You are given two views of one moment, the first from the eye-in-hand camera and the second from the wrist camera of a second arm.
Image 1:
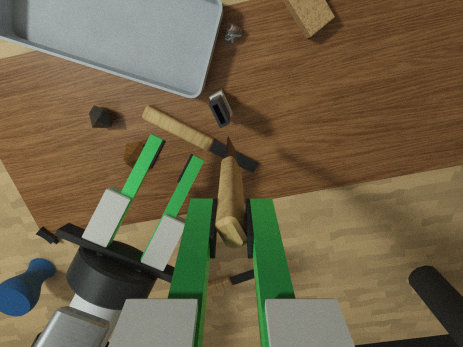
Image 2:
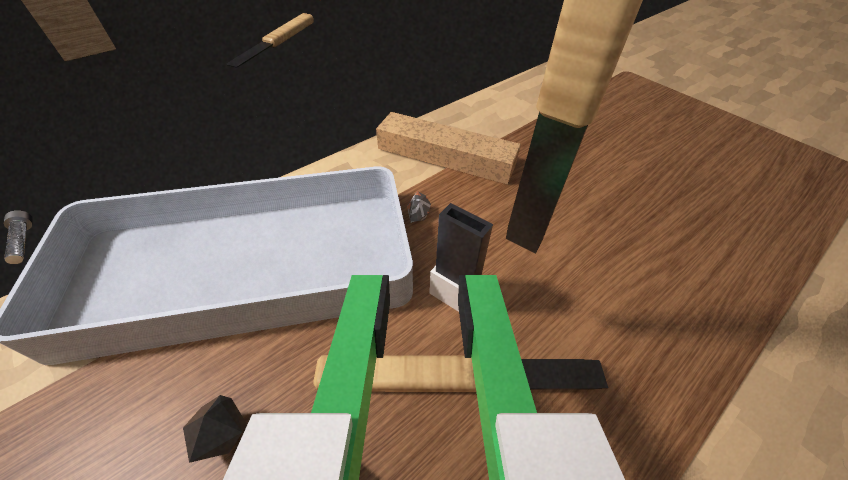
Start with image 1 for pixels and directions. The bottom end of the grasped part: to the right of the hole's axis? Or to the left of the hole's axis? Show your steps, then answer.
Tip at [231, 142], hole at [219, 114]
Gap along the axis ≈ 2.6 mm
Pushed straight in, it lands at [231, 142]
Its miss has a component of 12.0 px to the right
Scale that way ≈ 1.13 px/mm
Offset = 12.0 / 1.13 = 10.6 mm
Answer: right

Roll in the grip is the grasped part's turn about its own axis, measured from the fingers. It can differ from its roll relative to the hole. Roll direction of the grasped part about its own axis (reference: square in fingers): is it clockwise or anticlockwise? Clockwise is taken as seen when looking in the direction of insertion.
anticlockwise

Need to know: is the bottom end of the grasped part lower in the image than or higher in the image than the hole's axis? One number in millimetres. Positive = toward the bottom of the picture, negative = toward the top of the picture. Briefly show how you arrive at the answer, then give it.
Tip at [231, 142], hole at [219, 114]
Gap along the axis ≈ 2.6 mm
Pushed straight in, it lands at [231, 142]
Its miss has a component of 27.7 px toward the bottom of the picture
Scale that way ≈ 1.12 px/mm
Offset = 27.7 / 1.12 = 24.7 mm
Answer: 24.7

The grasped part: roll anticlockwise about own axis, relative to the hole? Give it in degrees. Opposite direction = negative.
1

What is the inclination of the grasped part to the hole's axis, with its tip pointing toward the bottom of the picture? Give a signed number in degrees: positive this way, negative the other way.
0
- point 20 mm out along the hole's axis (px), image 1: [218, 118]
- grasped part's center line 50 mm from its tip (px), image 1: [231, 162]
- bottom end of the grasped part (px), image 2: [520, 245]
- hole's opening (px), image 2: [465, 219]
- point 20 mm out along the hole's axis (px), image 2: [470, 185]
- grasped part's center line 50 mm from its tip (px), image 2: [554, 143]
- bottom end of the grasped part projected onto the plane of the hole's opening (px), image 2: [519, 249]

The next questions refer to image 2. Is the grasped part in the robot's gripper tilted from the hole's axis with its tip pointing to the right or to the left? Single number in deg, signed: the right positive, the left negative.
0

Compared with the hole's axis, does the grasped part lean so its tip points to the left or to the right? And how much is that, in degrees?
0°
